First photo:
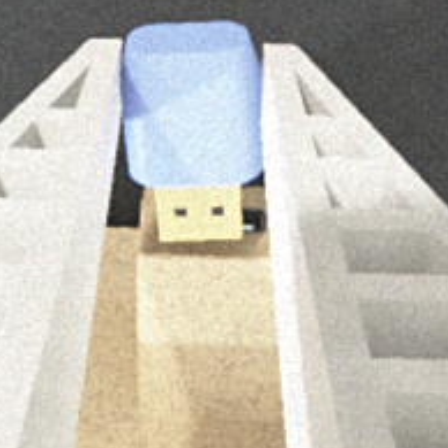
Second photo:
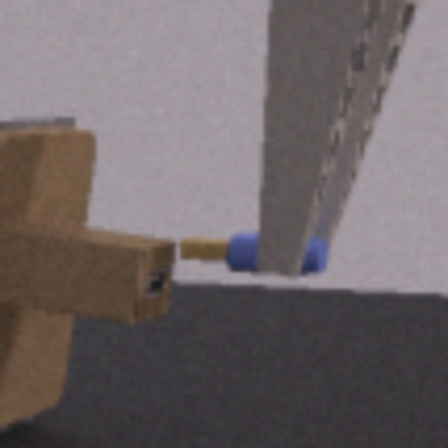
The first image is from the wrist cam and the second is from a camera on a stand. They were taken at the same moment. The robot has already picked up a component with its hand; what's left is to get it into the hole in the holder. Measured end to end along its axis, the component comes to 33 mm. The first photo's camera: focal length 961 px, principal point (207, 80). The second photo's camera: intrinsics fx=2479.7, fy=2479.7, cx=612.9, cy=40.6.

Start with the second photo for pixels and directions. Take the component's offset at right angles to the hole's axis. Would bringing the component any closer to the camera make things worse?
No

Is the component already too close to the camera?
No

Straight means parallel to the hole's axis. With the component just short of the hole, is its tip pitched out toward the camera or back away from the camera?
Out toward the camera

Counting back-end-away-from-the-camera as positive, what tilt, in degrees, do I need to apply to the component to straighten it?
-4 degrees

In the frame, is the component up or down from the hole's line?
It's up from the line in the frame.

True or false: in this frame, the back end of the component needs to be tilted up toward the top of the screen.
False
